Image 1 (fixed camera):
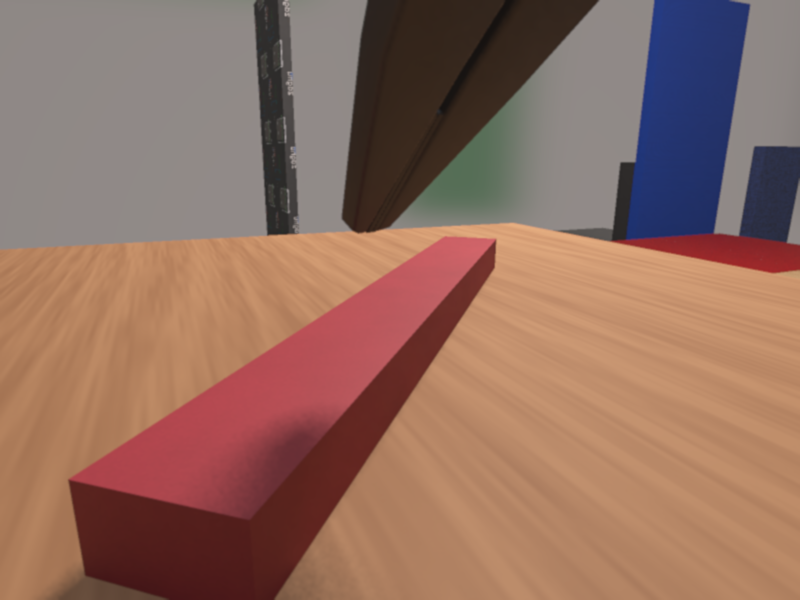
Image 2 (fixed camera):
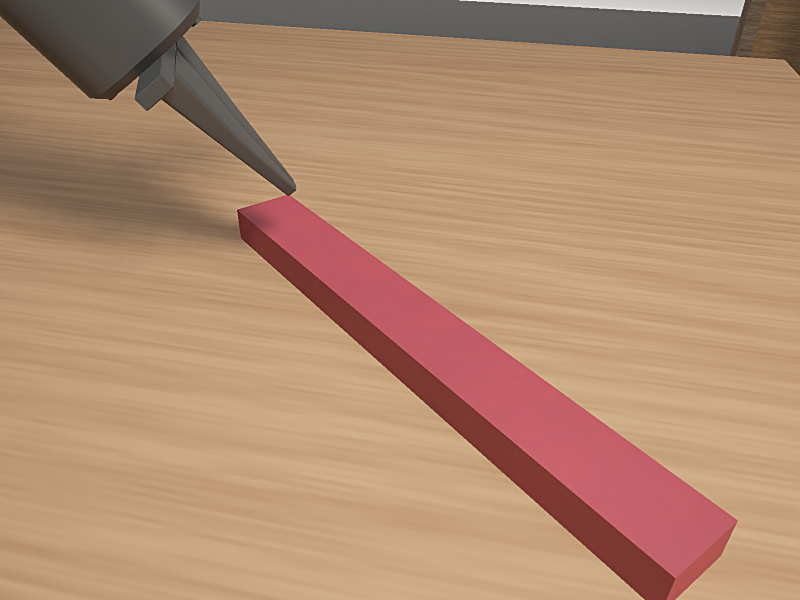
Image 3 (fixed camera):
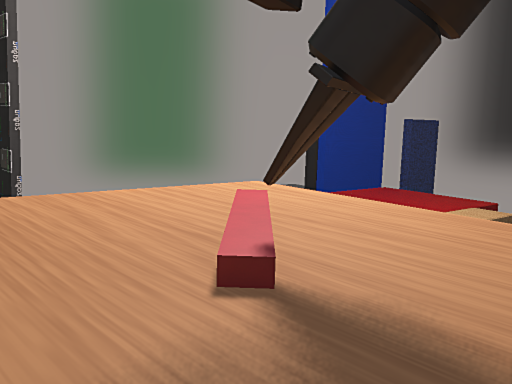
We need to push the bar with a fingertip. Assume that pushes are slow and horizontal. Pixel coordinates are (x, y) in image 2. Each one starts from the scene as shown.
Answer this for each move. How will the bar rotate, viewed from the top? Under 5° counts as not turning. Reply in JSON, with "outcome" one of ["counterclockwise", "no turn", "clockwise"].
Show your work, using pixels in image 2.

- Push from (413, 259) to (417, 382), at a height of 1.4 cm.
Center of mass: (415, 337)
The line of the push goes through the center of mass.
That leaves almost no lever to turn it.
Answer: {"outcome": "no turn"}

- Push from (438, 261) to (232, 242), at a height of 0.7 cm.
Center of mass: (415, 337)
Looking along the push, its line passes 6.8 cm right of the center of mass.
Pushing on the right turns it counterclockwise.
Answer: {"outcome": "counterclockwise"}

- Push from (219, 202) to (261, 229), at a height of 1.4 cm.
Center of mass: (415, 337)
Looking along the push, its line passes 0.1 cm left of the center of mass.
That leaves almost no lever to turn it.
Answer: {"outcome": "no turn"}
